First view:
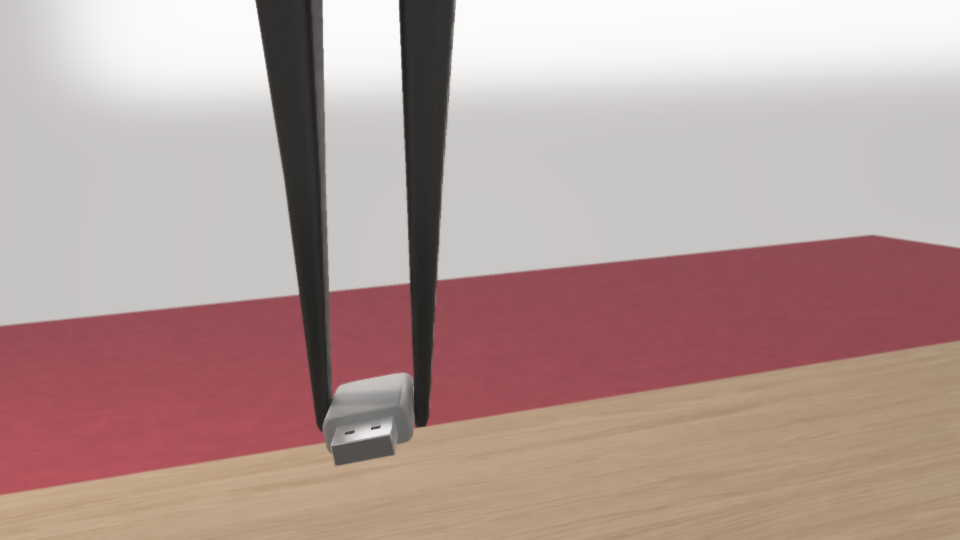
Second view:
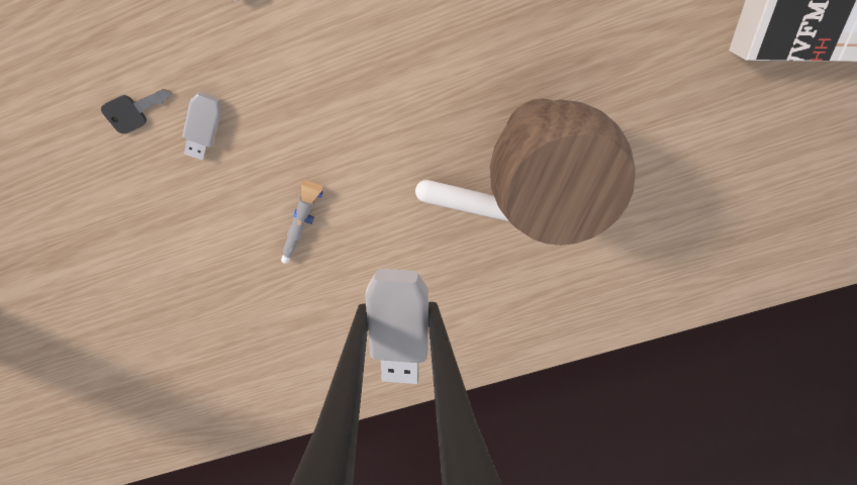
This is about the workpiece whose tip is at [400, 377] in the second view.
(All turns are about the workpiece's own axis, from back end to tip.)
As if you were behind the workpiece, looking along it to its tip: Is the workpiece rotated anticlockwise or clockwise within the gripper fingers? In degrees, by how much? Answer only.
8.6° clockwise

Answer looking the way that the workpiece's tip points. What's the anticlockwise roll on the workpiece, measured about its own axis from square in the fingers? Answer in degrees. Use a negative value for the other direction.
-8.6

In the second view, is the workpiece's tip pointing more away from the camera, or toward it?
away

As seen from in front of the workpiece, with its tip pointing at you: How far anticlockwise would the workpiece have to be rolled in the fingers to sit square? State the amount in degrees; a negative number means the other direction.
-8.6

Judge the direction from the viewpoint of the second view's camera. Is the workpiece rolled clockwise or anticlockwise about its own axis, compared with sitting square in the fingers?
clockwise
